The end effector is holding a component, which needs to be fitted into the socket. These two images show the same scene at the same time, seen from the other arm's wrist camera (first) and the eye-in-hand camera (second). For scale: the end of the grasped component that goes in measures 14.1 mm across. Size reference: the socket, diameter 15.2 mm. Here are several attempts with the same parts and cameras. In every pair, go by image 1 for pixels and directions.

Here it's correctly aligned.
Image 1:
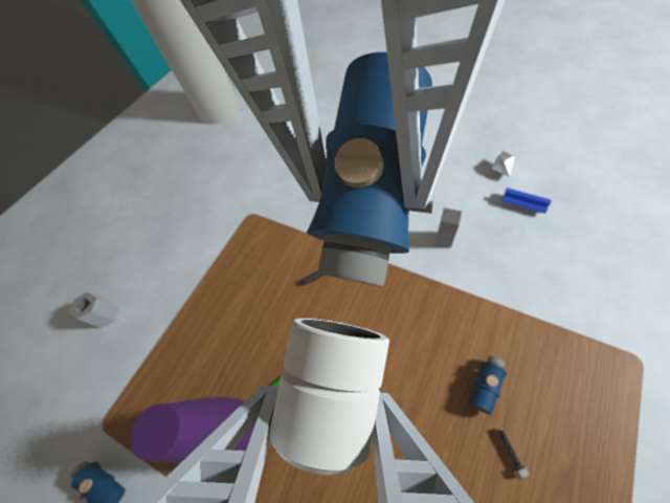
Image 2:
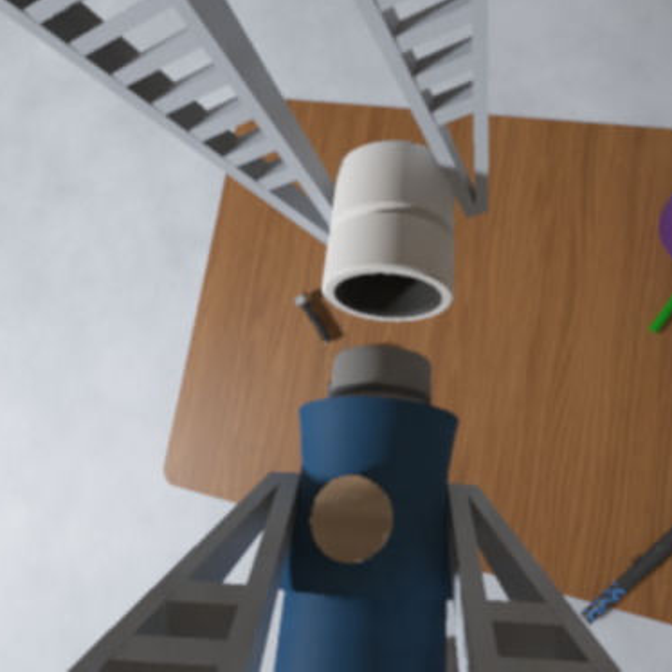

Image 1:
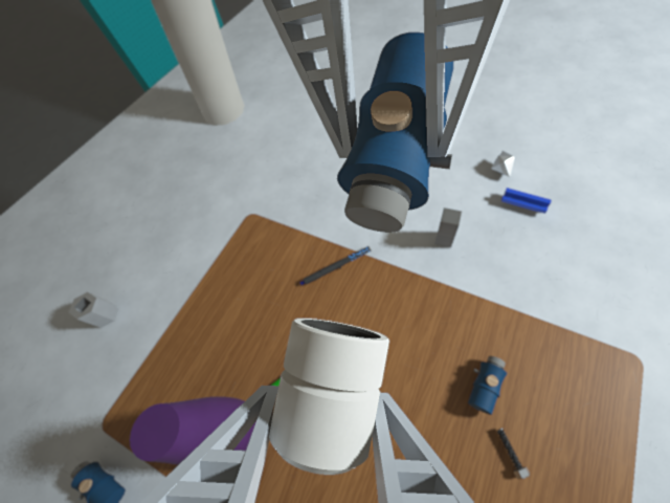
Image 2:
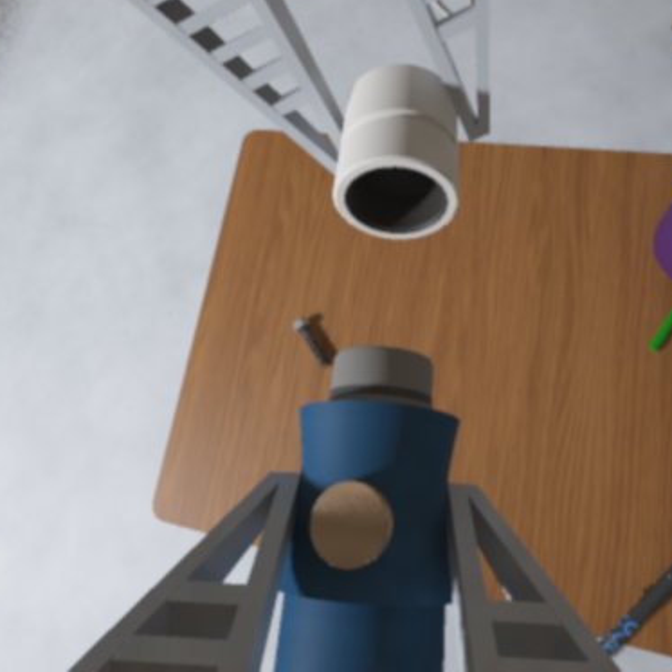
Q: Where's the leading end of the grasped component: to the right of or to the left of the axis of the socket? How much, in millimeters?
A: right, 2 mm
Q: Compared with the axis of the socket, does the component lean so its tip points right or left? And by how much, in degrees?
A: left, 5°
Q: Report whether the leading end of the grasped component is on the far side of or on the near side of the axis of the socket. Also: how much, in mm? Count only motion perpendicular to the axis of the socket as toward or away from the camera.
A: far side, 5 mm
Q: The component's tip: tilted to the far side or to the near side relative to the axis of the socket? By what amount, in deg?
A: near side, 9°
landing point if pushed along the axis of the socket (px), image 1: (353, 327)
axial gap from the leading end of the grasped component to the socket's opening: 24 mm

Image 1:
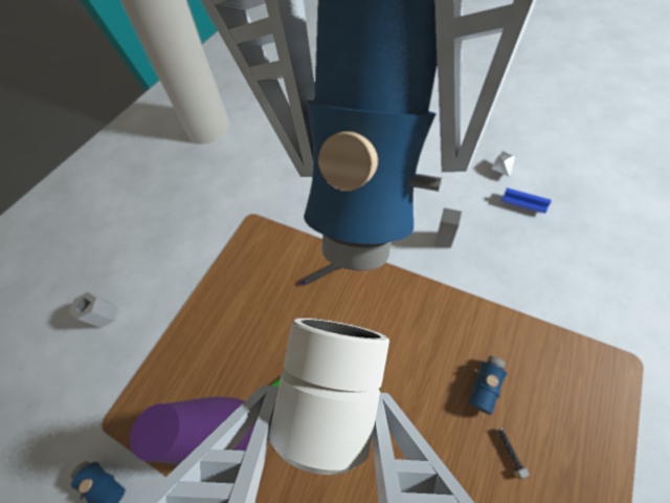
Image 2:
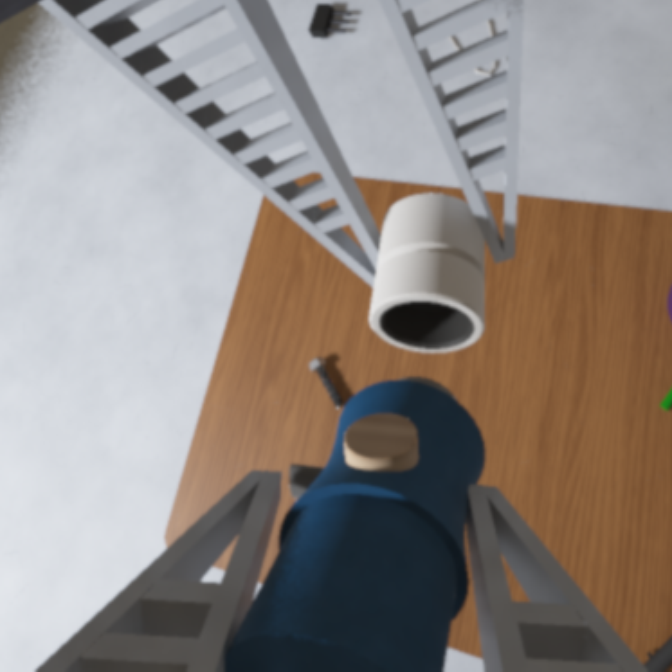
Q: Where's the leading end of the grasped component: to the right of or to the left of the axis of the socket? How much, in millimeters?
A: 0 mm
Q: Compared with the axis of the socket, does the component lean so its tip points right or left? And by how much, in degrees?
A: right, 4°
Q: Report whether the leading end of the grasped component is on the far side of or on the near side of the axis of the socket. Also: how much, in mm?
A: 0 mm
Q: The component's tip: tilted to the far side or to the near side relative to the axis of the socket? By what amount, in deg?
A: far side, 34°
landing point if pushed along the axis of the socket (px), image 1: (340, 328)
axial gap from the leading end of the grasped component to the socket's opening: 16 mm

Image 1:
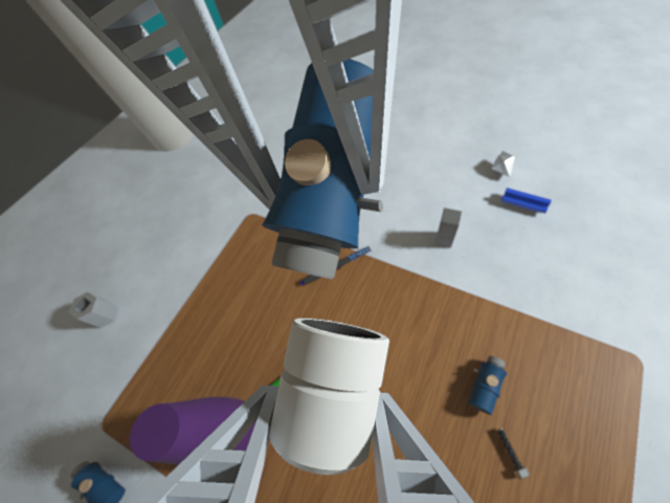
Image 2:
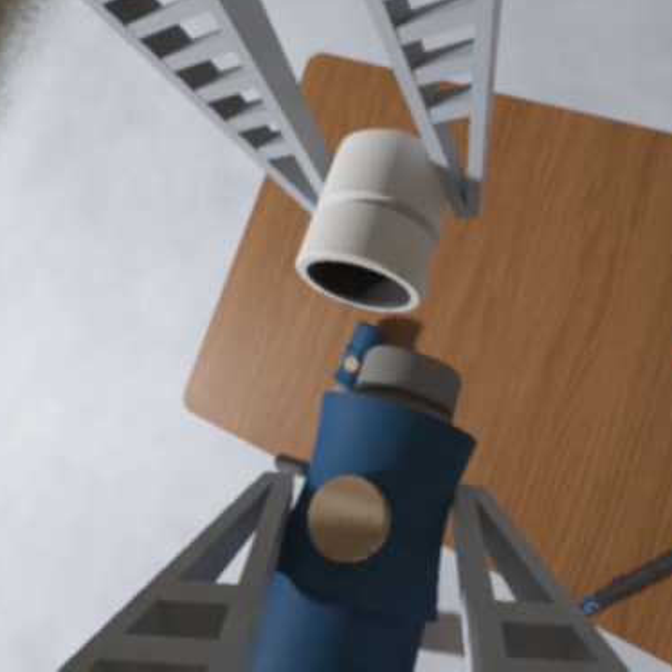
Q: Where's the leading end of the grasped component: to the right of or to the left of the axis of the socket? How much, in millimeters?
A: left, 10 mm
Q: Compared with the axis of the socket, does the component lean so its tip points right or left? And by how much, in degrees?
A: left, 2°
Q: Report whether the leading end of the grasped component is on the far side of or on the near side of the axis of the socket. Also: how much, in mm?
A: far side, 5 mm
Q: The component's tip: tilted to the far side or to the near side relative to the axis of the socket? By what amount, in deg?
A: far side, 1°
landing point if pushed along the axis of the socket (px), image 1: (293, 316)
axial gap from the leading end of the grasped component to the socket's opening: 10 mm

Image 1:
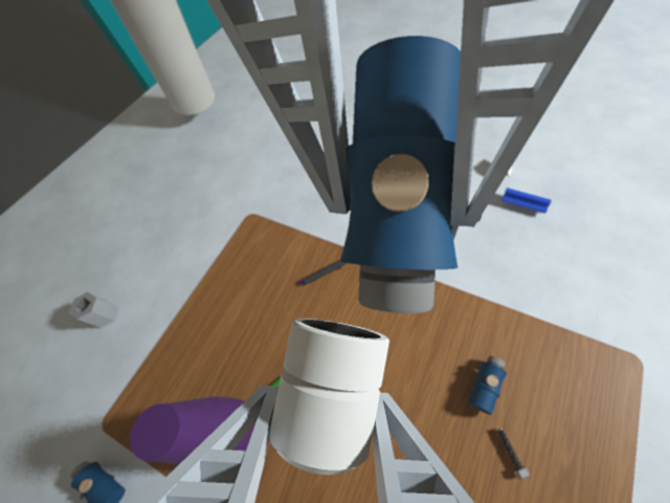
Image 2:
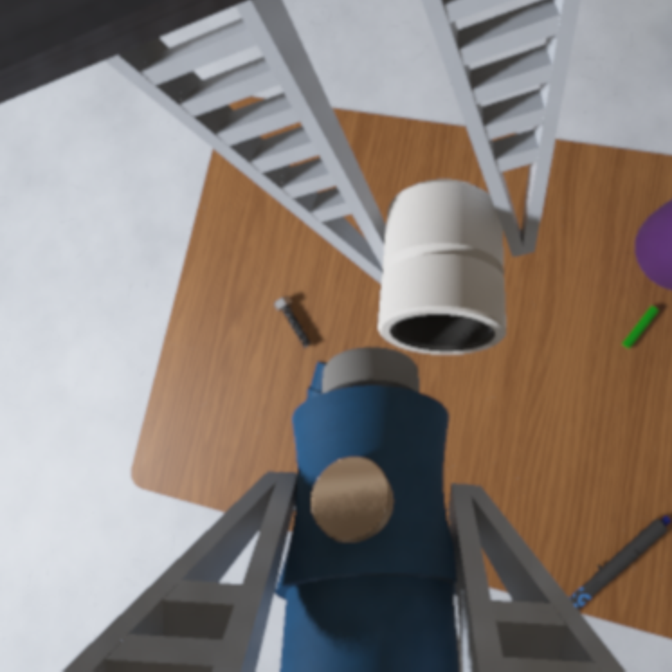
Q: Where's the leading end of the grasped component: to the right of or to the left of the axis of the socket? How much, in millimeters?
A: right, 10 mm
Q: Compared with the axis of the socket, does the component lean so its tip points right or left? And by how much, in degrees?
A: right, 7°
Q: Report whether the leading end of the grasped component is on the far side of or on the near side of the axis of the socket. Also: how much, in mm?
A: near side, 5 mm
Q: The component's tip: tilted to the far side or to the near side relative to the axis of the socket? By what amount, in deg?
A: far side, 9°
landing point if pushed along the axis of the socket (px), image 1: (388, 341)
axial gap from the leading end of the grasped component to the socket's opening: 7 mm

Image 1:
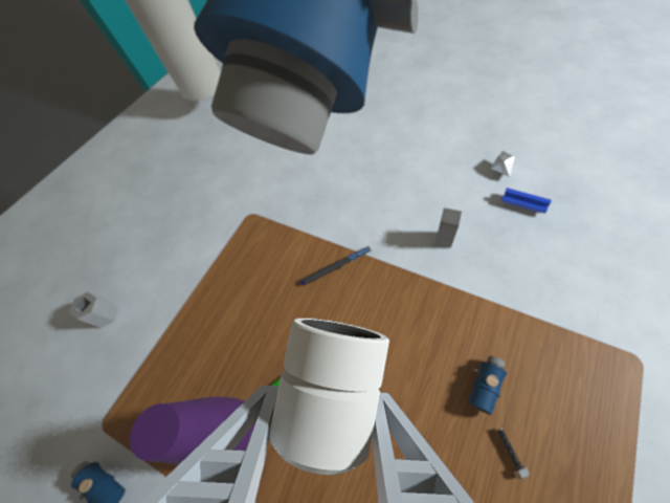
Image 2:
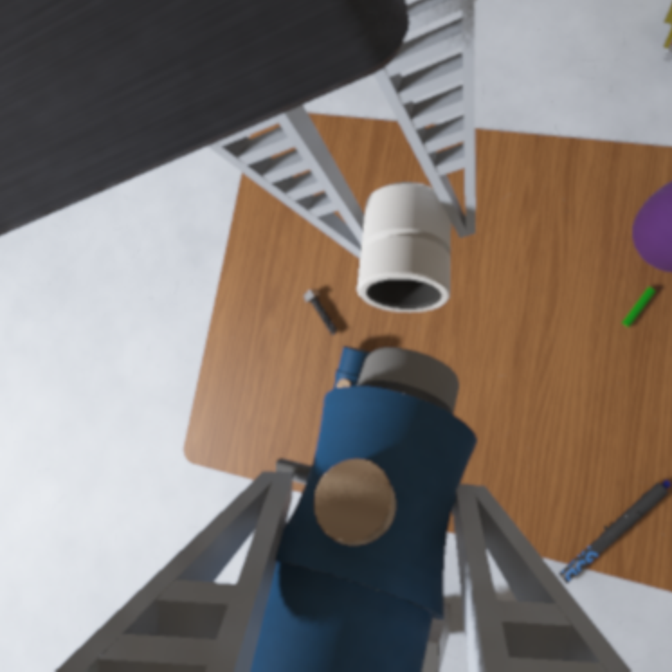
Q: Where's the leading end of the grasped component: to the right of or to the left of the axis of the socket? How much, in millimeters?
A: left, 18 mm
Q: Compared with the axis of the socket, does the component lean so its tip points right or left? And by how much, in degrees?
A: left, 7°
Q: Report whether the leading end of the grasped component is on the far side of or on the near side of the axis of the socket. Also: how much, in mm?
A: near side, 26 mm
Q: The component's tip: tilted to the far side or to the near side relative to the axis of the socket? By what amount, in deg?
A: far side, 12°
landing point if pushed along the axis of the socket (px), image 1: (220, 334)
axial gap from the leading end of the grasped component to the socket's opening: 26 mm
